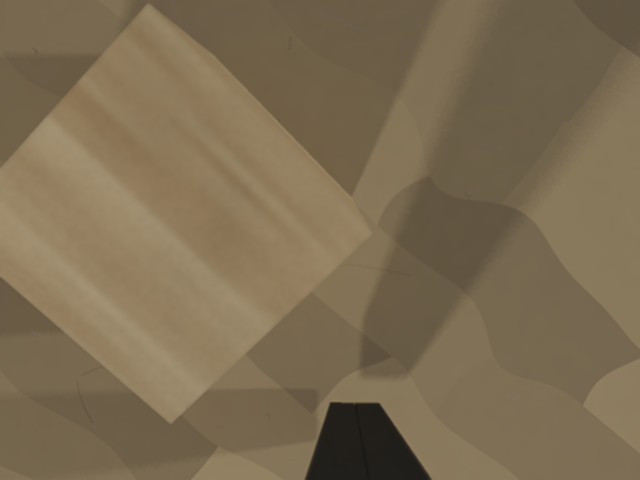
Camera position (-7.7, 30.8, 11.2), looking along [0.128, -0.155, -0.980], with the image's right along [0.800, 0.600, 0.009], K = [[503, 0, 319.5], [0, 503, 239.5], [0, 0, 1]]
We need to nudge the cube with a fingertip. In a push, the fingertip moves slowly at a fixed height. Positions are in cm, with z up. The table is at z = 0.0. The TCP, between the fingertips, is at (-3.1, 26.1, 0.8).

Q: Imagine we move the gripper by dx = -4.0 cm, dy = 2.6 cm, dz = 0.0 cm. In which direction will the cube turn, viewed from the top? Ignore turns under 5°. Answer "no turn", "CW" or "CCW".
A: CCW
